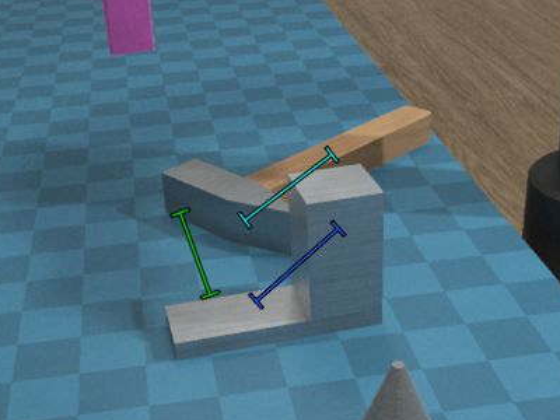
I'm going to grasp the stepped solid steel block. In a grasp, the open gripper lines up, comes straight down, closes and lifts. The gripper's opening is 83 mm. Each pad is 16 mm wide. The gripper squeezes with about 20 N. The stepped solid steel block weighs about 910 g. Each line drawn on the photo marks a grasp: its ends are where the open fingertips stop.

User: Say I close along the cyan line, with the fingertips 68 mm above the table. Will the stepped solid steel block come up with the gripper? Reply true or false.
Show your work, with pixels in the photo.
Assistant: Open fingertips: [244, 220] and [331, 154]
Way in: clear.
The fingers overlap it by 5 mm from their tips.
They meet a corner or a slope.
That's too steep for friction to hold.
Answer: false
